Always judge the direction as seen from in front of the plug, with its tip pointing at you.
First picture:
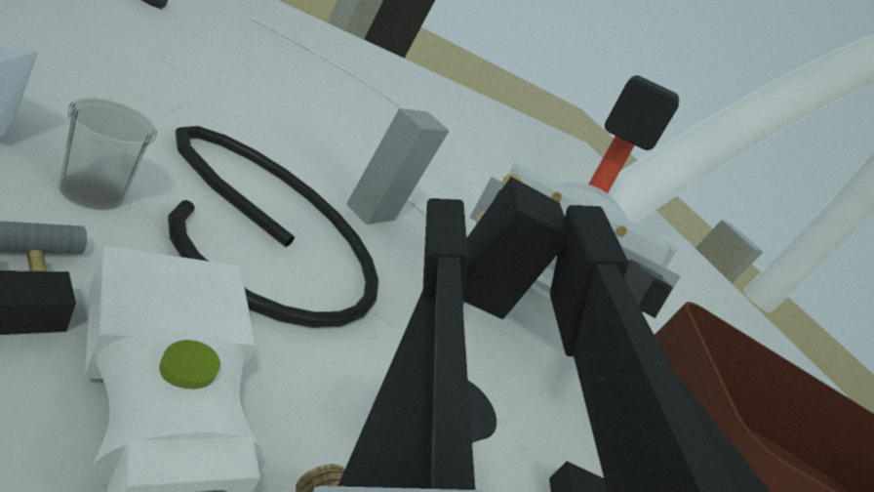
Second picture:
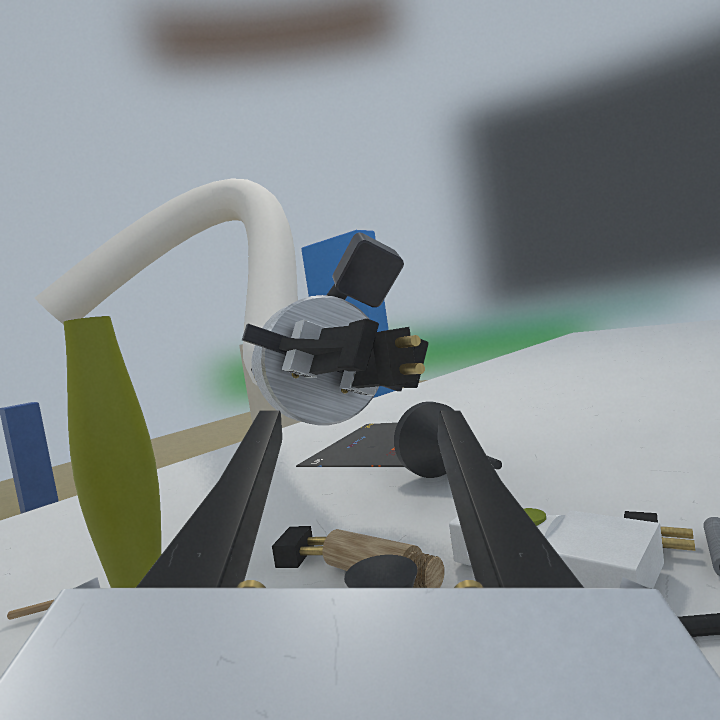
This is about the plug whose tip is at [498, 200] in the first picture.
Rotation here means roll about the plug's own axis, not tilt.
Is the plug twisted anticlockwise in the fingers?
yes
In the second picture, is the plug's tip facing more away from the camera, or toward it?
toward
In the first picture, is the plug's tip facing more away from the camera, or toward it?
away
